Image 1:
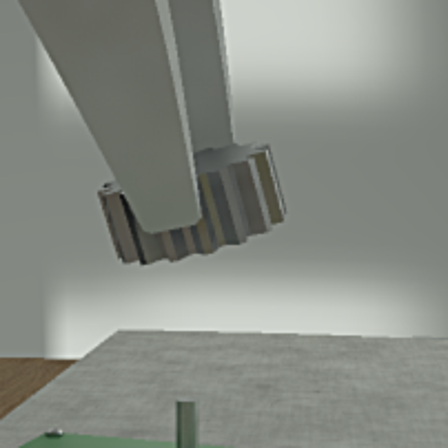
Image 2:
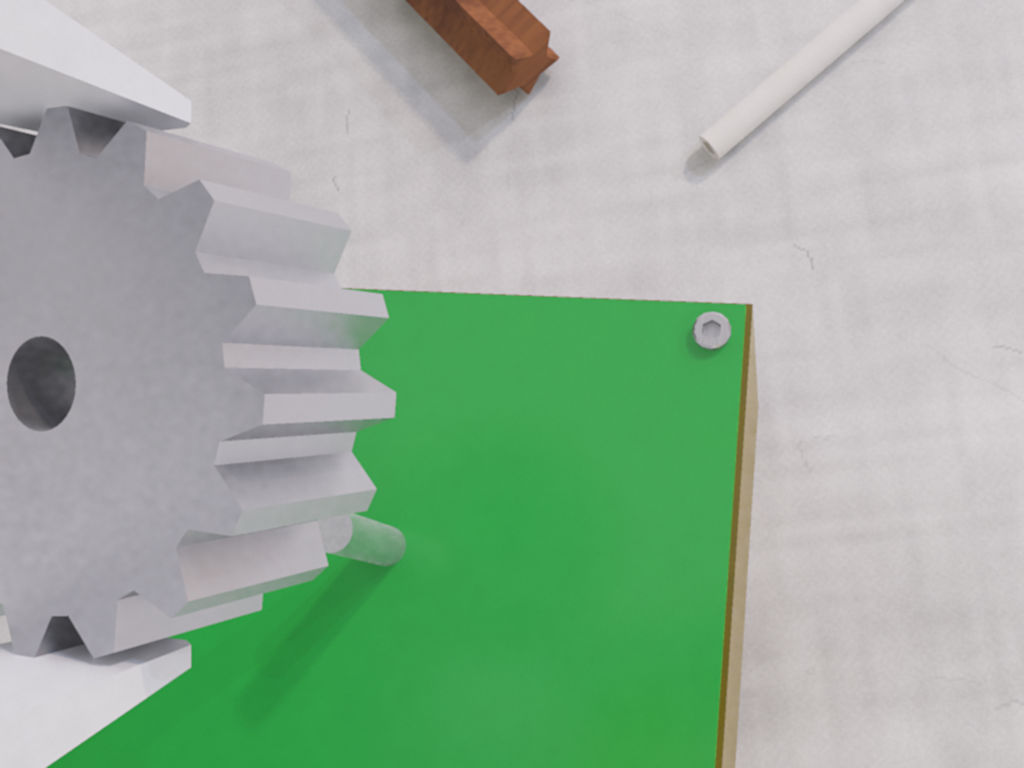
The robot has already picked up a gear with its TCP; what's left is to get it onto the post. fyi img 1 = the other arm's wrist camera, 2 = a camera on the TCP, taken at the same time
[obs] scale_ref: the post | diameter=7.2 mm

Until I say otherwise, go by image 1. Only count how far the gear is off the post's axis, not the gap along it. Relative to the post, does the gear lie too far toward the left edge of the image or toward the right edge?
It lies too far toward the right edge.

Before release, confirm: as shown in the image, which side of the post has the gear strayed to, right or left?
Right

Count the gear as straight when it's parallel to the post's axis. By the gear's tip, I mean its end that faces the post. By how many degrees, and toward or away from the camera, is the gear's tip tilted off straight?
10 degrees, away from the camera.

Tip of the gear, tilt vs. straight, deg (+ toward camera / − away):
-10°

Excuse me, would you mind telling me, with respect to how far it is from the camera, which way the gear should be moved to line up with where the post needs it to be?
Nearer the camera

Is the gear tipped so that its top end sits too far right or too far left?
left
